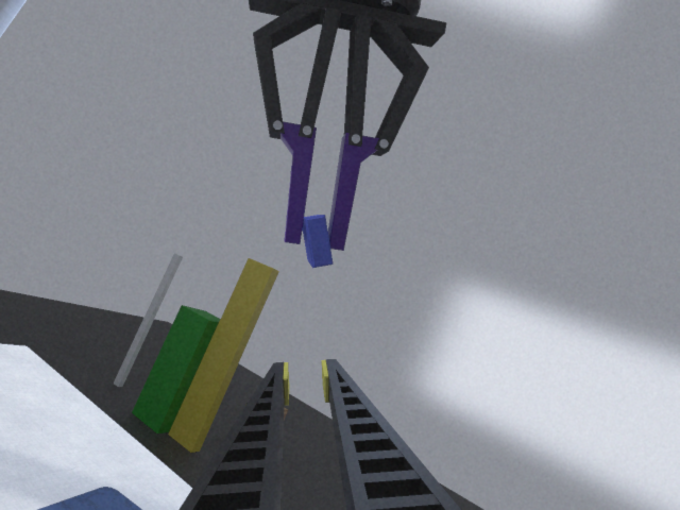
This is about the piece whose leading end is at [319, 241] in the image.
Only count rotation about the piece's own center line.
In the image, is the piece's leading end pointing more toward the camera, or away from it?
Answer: toward
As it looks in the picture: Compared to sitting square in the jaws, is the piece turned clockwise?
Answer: no
